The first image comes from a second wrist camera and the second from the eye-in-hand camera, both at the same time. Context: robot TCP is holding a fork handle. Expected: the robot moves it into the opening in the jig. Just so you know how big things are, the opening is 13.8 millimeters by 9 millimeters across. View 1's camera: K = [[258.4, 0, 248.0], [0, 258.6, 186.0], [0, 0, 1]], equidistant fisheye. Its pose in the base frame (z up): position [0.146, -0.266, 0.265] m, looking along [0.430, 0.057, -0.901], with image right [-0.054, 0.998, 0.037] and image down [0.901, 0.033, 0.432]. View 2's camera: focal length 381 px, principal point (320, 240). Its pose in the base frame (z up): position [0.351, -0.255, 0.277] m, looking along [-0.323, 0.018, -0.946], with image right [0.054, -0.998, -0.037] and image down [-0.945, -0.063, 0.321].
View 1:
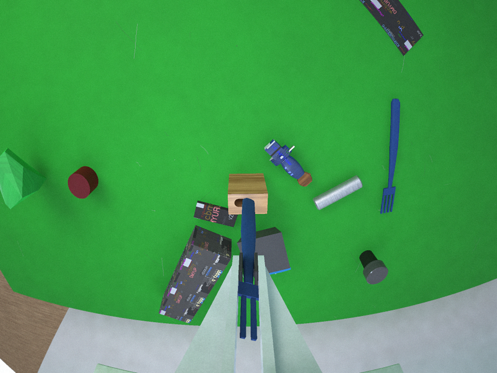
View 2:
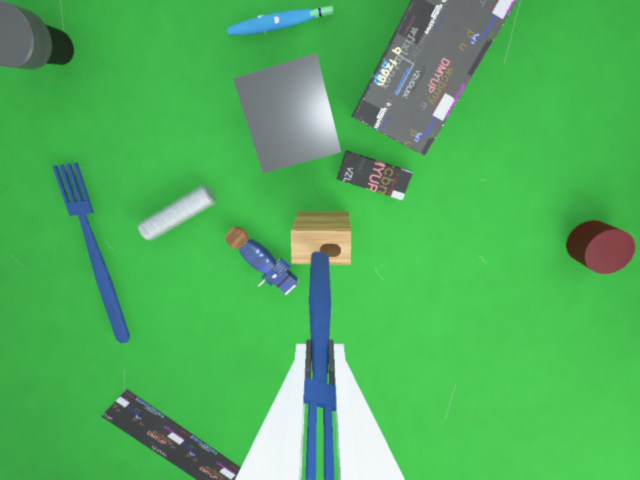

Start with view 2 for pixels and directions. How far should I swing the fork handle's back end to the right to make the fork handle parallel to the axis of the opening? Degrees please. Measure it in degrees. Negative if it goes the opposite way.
-2.3
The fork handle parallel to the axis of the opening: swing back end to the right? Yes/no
No
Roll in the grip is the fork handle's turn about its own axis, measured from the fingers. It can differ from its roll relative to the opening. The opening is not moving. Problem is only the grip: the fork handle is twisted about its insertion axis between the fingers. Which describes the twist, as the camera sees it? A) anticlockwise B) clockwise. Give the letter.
B
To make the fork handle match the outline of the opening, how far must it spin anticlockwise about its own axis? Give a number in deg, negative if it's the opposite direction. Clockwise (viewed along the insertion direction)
19.1
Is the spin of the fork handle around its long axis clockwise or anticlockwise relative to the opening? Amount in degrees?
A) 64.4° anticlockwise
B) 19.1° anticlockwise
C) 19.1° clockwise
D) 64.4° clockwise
C
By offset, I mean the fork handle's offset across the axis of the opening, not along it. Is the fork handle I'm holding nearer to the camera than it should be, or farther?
It's farther than it should be.
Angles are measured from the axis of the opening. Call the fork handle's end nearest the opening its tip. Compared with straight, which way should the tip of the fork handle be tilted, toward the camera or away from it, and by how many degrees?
Away from the camera, 3.3°
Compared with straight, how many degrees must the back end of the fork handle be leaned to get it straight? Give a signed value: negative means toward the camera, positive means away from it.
-3.3°
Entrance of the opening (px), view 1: (241, 202)
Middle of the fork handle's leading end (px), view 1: (248, 200)
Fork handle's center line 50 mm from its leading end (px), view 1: (248, 227)
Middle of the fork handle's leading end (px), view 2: (320, 255)
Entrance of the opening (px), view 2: (330, 250)
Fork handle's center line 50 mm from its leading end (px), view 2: (320, 295)
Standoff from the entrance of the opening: 0.7 mm
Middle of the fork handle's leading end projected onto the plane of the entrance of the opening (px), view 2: (320, 254)
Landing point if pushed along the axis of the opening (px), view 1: (248, 200)
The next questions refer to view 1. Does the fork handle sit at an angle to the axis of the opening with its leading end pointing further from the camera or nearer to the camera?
Further
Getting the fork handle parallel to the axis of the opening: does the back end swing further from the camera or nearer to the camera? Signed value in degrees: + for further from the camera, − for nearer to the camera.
3.5
